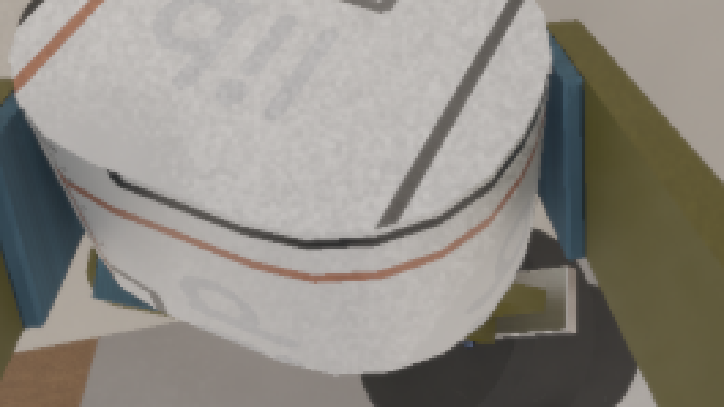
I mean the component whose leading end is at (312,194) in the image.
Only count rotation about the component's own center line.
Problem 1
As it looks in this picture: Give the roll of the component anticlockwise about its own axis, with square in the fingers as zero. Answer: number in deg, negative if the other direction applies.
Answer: -32
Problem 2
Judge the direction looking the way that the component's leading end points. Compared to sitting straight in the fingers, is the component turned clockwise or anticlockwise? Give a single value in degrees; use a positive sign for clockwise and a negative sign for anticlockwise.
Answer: 32
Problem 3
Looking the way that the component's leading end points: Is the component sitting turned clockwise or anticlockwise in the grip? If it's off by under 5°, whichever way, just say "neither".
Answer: Clockwise
